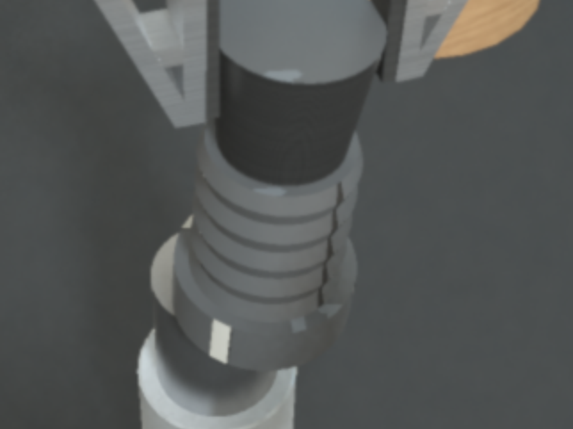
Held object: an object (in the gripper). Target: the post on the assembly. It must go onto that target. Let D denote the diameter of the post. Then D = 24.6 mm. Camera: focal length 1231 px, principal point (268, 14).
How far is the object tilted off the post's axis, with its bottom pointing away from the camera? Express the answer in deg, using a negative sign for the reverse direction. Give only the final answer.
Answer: -1
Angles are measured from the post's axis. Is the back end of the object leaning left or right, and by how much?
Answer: Right, 4°
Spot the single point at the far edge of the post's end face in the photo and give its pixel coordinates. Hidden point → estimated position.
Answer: (218, 222)
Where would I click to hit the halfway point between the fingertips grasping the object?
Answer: (294, 85)
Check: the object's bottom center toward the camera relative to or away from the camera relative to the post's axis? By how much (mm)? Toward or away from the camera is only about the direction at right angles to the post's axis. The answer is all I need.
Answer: Toward, 6.9 mm
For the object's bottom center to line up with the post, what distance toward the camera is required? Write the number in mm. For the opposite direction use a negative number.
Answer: -6.9
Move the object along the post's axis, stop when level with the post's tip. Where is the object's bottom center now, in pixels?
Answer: (260, 303)
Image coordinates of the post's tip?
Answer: (216, 272)
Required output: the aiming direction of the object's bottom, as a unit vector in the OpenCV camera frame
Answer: [-0.09, 0.78, 0.62]
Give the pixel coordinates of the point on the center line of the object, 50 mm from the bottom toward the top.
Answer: (288, 93)
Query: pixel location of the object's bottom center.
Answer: (260, 295)
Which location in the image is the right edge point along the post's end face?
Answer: (282, 273)
